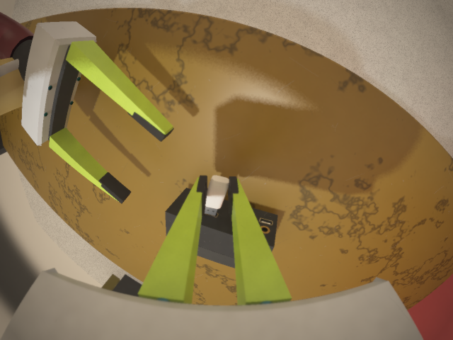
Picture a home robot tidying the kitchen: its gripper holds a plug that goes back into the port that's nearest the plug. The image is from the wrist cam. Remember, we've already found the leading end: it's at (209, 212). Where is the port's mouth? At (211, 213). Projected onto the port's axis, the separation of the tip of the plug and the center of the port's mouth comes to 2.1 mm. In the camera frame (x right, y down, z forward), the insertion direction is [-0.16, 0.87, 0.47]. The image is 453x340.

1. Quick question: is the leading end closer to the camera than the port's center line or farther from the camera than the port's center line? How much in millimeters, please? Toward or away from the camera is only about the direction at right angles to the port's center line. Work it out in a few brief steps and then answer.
Leading end at (209, 212), port at (211, 213)
Gap along the axis ≈ 2.1 mm
Pushed straight in, it lands at (209, 214)
Its miss has a component of 1.3 px closer to the camera
Scale that way ≈ 0.65 px/mm
Offset = 1.3 / 0.65 = 2.0 mm
Final answer: 2.0 mm closer
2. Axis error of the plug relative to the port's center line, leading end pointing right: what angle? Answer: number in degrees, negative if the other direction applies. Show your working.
Leading end at (209, 212)
30 mm back along its center line: (216, 191)
If it were straight, that would be at (213, 188)
The difference has a component of 4.0 px right
At about 1.1 px/mm, that's 4.0 / 1.1 = 3.6 mm
Its back end leans asin(3.6 / 30) = 7° that way, so its leading end points left
Final answer: -7
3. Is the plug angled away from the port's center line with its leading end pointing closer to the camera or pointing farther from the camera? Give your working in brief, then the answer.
If it were straight, the plug would be seen about 49° from end-on
It's seen about 44° from end-on
Its back end leans 49 - 44 = 5° closer to the camera, so its leading end points farther from the camera
Final answer: farther
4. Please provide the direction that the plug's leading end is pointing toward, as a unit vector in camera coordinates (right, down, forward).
[-0.27, 0.79, 0.54]
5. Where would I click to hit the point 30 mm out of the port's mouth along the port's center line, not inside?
(214, 189)
